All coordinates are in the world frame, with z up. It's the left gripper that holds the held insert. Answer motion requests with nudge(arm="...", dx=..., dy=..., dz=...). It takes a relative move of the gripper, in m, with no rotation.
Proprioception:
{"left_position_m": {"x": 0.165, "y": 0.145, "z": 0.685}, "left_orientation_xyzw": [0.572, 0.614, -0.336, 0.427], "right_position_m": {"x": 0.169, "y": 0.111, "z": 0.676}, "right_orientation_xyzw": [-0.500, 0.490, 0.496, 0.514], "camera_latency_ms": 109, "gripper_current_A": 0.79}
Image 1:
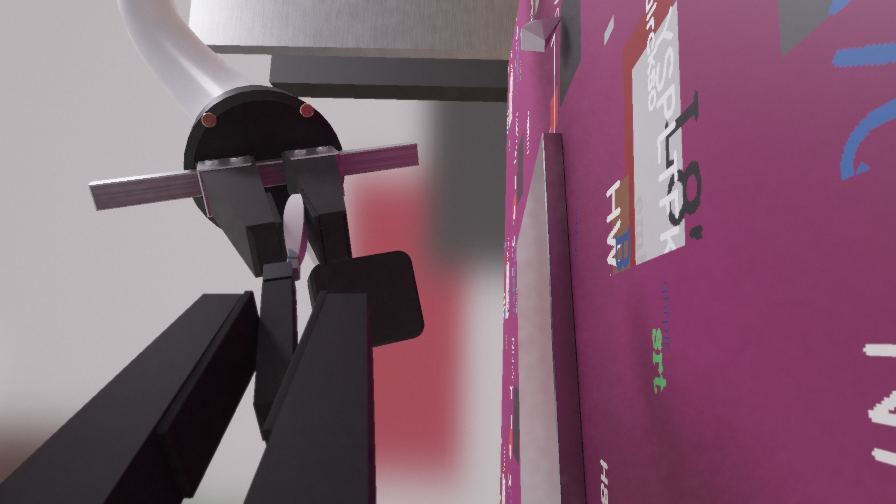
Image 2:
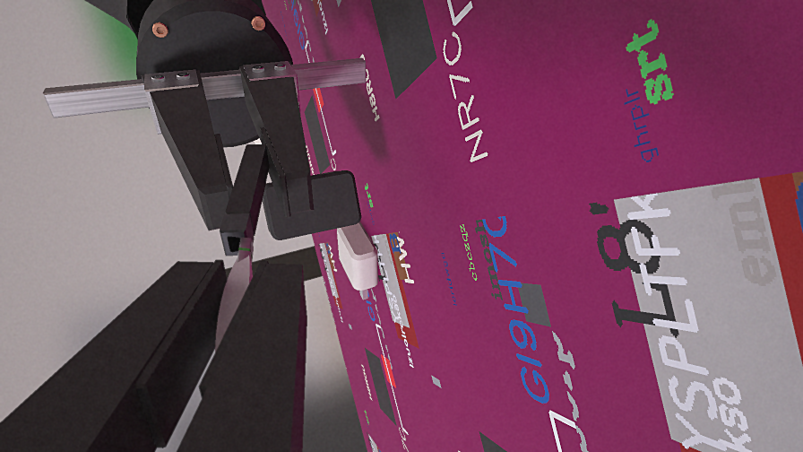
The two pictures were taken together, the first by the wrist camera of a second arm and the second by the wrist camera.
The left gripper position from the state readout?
{"x": 0.165, "y": 0.145, "z": 0.685}
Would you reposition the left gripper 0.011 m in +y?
nudge(arm="left", dx=0.000, dy=0.011, dz=0.000)
